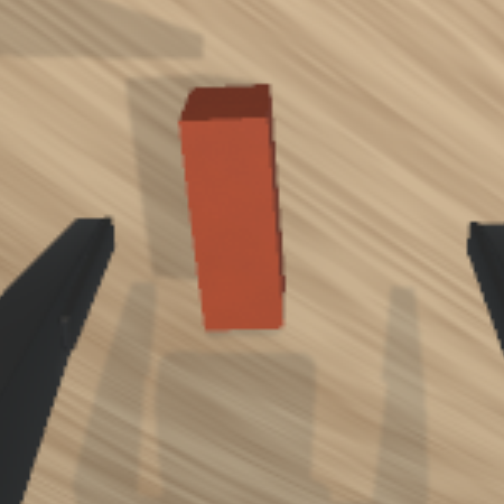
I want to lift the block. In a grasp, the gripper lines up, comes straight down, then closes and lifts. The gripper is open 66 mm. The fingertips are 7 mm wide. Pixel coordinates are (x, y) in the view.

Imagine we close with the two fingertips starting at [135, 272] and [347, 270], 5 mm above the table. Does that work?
Yes
